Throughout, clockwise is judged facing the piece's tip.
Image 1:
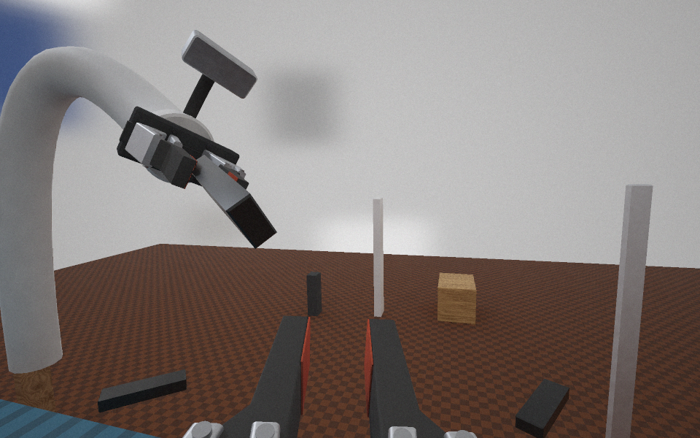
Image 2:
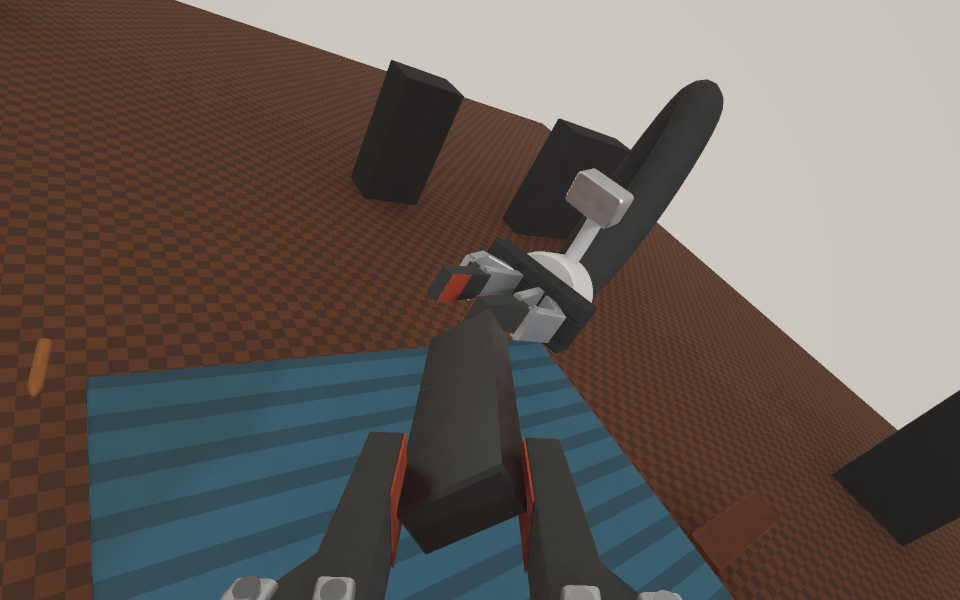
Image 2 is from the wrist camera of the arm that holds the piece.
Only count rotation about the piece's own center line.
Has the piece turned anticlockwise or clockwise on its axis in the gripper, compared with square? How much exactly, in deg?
Clockwise, 31.2°
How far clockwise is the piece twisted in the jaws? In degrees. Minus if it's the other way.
+31.2
